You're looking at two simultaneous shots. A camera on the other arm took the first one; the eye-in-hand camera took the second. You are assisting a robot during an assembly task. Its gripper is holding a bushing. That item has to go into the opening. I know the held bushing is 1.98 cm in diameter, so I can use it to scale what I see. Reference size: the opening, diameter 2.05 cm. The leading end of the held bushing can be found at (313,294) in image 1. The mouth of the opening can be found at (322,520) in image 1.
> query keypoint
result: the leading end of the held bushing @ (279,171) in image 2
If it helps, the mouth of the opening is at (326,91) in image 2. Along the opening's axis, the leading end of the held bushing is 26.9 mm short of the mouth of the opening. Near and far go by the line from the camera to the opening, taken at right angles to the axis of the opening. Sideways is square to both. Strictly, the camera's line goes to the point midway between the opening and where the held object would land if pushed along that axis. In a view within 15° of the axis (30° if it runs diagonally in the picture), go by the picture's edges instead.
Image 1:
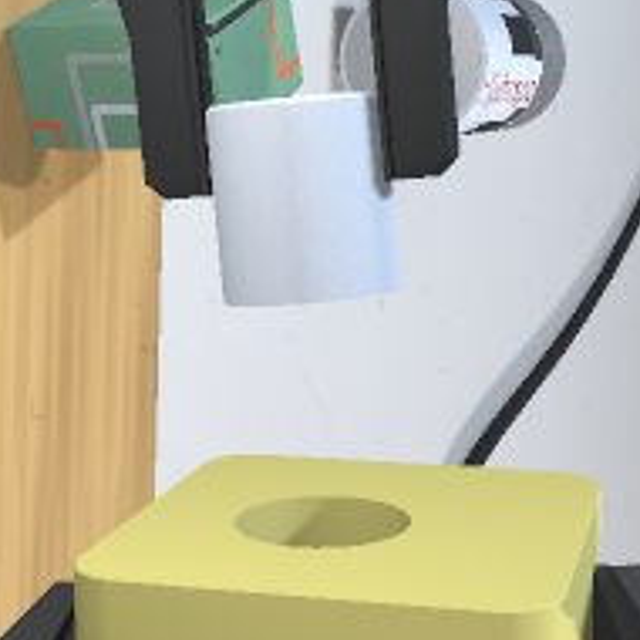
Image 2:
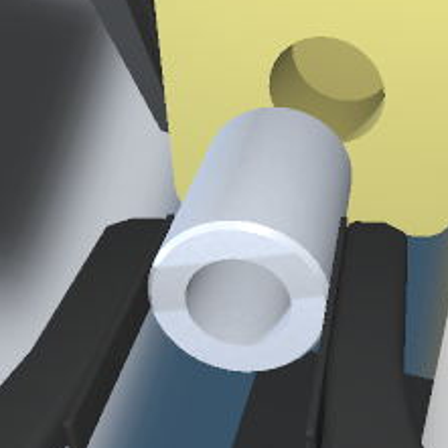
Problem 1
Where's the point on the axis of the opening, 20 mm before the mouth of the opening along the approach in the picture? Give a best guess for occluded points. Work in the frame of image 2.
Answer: (294,160)
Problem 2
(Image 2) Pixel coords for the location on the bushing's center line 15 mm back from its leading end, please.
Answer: (252,255)
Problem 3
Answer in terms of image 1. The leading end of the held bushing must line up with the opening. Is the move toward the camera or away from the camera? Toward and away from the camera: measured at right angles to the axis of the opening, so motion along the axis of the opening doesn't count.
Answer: away
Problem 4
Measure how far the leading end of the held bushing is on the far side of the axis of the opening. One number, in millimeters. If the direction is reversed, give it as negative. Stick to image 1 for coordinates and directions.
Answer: -2.9
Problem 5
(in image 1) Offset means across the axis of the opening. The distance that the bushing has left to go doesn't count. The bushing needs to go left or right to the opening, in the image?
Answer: Right
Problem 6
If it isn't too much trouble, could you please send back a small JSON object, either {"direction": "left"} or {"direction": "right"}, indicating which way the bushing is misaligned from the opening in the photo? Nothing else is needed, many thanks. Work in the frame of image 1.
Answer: {"direction": "left"}
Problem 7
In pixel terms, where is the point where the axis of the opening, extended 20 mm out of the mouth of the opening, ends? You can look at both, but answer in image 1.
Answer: (320,350)
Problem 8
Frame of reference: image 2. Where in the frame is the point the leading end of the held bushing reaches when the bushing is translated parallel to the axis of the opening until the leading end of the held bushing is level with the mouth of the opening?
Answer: (325,75)
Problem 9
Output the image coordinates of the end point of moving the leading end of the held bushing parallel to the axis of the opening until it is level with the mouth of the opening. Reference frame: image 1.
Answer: (315,528)
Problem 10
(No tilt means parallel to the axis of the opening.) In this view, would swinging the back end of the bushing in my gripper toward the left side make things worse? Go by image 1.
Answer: Yes
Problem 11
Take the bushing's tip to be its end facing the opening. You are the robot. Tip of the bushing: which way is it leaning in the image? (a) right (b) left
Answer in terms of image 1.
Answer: a
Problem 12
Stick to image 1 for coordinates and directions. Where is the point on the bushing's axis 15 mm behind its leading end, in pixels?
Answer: (300,159)
